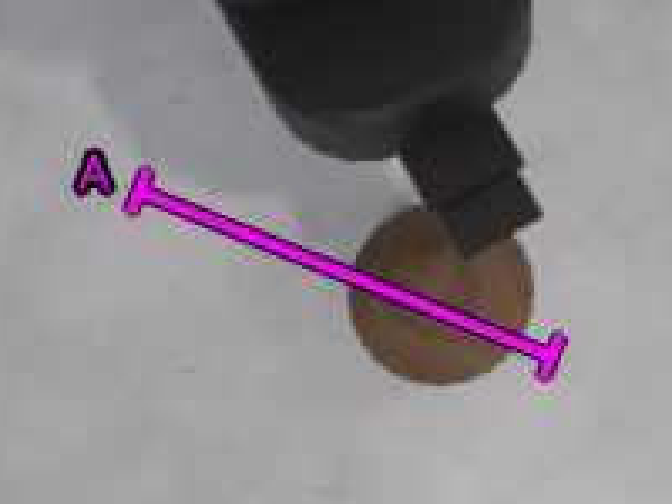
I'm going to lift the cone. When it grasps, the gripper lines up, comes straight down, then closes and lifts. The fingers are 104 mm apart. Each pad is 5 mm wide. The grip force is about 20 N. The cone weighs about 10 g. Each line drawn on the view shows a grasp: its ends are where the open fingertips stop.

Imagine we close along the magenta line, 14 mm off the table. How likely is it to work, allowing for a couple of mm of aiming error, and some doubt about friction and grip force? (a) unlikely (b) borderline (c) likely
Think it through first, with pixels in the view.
Open fingertips: (139, 191) and (551, 356)
Way in: clear.
The fingers overlap it by 12 mm from their tips.
They meet a corner or a slope.
That's too steep for friction to hold.
Answer: a
